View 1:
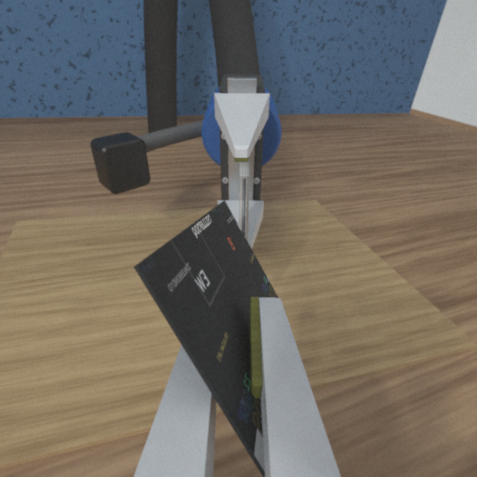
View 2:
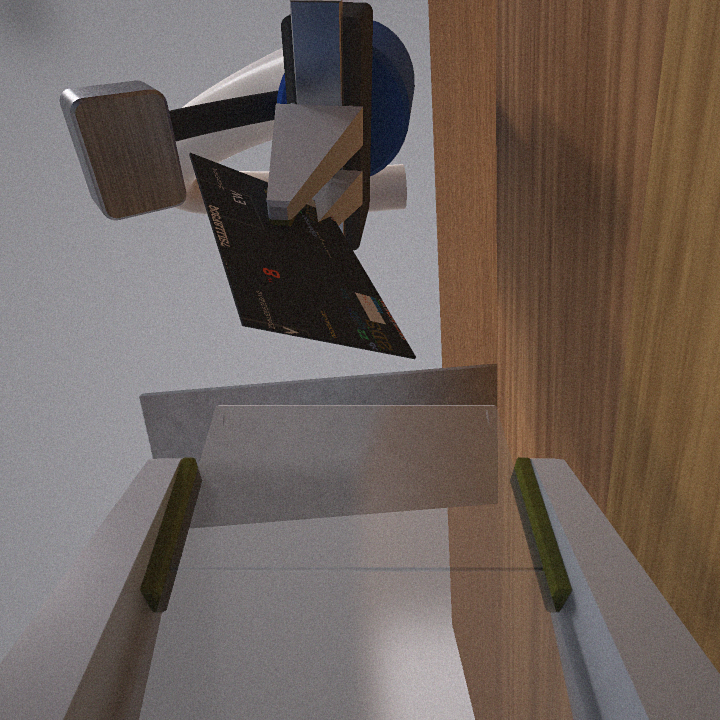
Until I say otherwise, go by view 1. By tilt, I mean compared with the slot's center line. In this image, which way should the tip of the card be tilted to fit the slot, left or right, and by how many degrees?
Left, 7 degrees
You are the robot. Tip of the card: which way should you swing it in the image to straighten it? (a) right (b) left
b
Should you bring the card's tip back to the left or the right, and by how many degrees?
The left, 7°
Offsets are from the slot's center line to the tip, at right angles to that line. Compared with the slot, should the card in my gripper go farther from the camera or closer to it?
It should go farther from the camera.
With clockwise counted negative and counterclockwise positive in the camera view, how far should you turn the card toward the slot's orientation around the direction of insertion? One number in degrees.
-31°
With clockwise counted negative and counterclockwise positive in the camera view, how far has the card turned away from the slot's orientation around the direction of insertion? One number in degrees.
+31°
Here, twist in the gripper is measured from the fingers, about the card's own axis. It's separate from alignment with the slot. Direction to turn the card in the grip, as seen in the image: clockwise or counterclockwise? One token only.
clockwise
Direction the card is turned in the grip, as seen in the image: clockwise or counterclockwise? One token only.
counterclockwise
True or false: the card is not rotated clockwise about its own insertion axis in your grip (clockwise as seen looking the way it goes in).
True
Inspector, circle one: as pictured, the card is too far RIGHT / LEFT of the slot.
Right
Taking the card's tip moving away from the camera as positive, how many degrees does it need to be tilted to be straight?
-21°
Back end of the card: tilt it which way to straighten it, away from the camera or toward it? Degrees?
Away from the camera, 21°
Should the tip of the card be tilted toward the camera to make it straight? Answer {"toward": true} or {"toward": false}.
{"toward": true}
